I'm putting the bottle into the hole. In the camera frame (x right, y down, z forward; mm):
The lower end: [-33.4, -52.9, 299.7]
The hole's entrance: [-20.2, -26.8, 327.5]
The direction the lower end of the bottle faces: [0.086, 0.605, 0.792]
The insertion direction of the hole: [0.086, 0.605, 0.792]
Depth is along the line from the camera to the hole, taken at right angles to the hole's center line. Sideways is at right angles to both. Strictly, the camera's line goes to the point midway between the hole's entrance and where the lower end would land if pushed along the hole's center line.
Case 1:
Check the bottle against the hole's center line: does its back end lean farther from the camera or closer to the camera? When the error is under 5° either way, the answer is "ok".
ok

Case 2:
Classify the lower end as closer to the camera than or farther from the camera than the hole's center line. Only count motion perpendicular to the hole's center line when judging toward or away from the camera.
farther

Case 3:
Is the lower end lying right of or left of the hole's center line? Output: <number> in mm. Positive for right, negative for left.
-9
